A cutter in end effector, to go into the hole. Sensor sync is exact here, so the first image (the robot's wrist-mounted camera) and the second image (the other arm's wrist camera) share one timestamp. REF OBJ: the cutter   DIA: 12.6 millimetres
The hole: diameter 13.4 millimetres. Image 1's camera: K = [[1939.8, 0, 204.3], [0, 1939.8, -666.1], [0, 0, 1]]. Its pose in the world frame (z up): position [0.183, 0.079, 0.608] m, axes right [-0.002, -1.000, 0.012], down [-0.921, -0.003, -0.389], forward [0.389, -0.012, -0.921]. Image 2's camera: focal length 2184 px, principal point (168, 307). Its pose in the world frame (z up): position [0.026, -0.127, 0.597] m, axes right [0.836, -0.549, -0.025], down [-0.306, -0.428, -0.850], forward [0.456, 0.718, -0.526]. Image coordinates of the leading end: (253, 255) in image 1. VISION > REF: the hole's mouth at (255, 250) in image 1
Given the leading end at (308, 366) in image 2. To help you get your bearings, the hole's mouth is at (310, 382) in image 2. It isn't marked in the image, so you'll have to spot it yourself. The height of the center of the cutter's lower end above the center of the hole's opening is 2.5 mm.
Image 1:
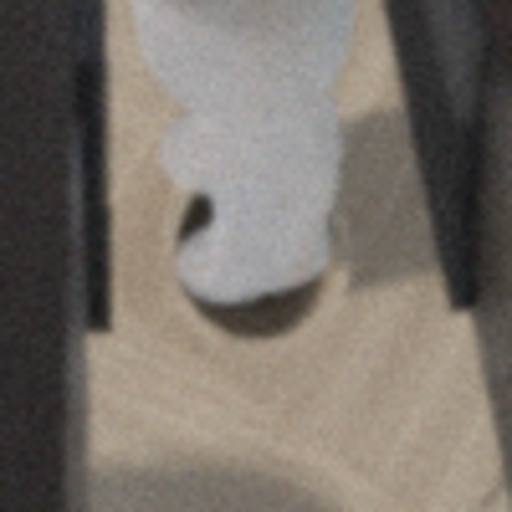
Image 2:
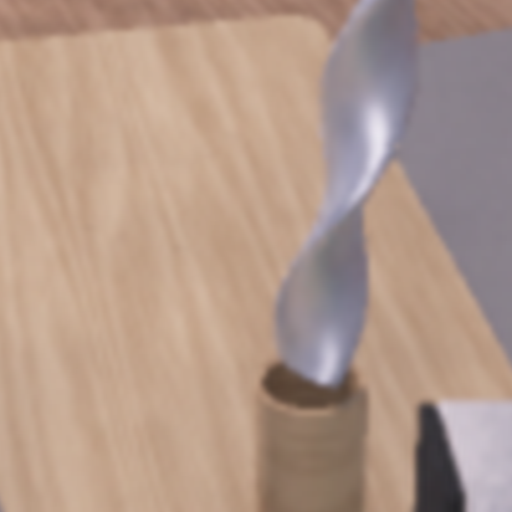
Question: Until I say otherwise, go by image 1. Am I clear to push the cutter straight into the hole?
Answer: No. Tilt the cutter's tail end 2.4 degrees to the right and 15.2 degrees toward the bottom of the picture, pivoting on its leading end. Then slide it straight in.
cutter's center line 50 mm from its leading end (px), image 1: (245, 57)
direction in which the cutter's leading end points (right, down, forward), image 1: [0.03, 0.62, 0.79]
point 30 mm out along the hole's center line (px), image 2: (312, 189)
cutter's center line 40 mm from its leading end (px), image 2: (368, 86)
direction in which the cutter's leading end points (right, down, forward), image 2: [-0.17, 0.92, 0.36]
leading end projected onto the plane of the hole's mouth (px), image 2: (307, 381)
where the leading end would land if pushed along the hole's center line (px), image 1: (252, 253)

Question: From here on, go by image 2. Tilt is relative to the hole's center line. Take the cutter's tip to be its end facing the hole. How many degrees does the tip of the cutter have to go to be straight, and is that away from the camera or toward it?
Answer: 11.2°, away from the camera
